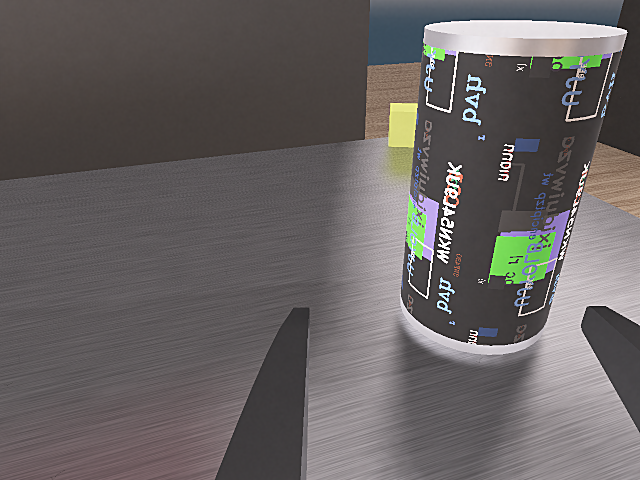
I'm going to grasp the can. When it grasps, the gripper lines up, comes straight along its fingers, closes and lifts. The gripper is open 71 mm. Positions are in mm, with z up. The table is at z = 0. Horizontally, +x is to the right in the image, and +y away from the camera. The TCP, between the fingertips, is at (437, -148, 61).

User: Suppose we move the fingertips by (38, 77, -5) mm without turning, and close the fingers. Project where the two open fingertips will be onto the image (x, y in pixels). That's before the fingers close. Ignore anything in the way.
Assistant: (407, 206) and (582, 205)

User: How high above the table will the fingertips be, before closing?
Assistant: 56 mm

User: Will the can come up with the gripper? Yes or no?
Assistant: Yes
